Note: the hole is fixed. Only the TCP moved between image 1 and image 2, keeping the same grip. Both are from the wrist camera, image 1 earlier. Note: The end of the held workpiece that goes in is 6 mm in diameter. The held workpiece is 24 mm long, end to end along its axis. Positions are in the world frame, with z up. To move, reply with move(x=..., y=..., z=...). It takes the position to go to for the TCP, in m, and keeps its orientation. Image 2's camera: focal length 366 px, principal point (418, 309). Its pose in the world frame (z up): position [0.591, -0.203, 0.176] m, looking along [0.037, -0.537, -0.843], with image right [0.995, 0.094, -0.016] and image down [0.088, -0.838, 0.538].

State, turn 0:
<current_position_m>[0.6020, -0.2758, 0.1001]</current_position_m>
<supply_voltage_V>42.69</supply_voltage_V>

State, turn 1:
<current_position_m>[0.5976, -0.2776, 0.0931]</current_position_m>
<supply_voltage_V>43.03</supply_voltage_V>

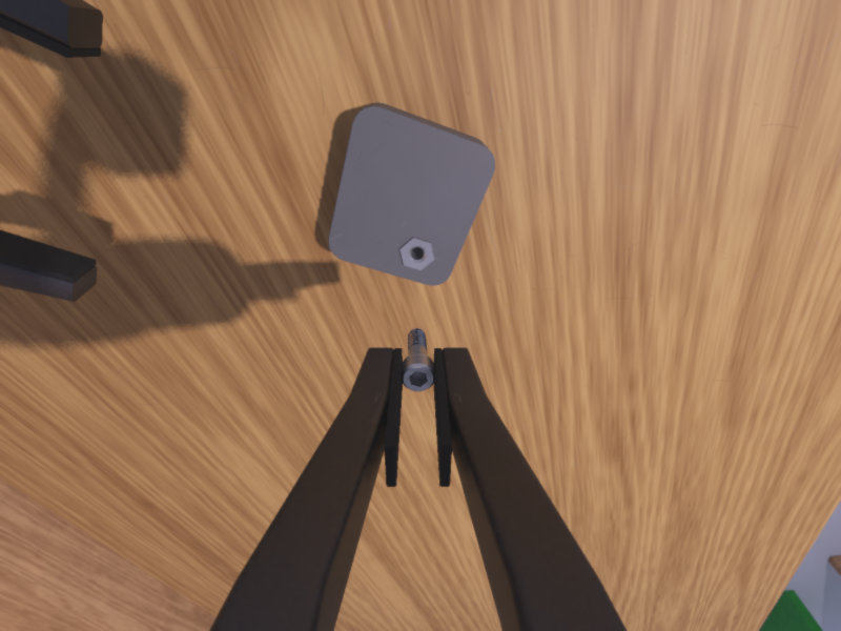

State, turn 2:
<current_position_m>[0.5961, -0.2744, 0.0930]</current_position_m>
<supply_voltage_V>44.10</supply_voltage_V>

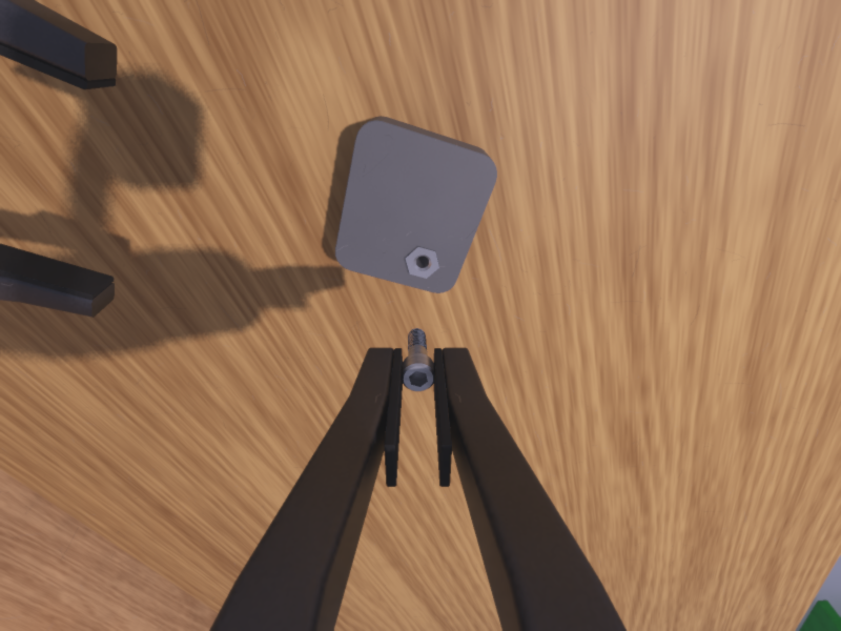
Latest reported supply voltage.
44.10 V

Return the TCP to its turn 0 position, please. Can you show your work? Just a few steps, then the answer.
Now at [0.5961, -0.2744, 0.0930]
Move by [0.0059, -0.0014, 0.0071]
x: 0.5961 + 0.0059 = 0.6020
y: -0.2744 - 0.0014 = -0.2758
z: 0.0930 + 0.0071 = 0.1001
So: move(x=0.6020, y=-0.2758, z=0.1001)
